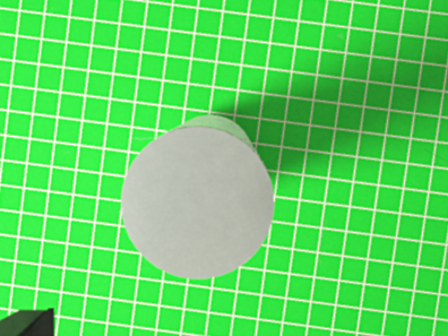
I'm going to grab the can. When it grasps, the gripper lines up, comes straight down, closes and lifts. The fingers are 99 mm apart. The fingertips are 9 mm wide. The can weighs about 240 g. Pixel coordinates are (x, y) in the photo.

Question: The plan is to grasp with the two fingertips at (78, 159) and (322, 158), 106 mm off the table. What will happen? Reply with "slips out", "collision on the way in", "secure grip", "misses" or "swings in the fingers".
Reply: secure grip
